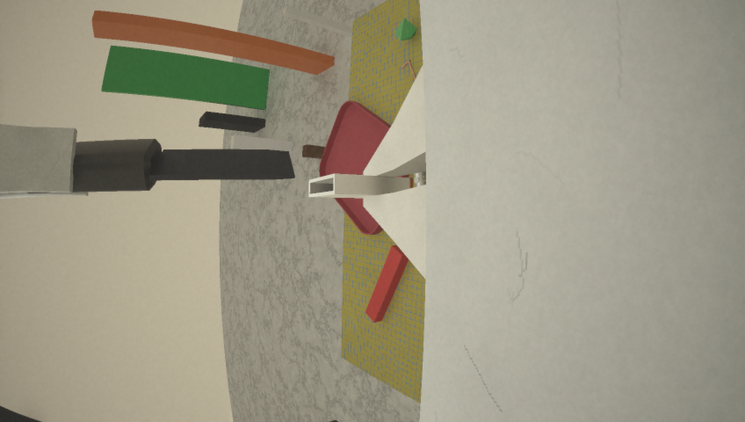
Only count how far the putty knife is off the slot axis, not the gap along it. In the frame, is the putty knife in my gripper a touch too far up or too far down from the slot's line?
up
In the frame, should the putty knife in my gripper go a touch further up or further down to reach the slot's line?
down
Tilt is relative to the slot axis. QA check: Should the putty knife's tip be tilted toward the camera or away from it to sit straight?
The tip should be tilted 8° away from the camera.
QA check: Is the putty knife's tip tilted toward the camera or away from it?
The tip is tilted 8° toward the camera.
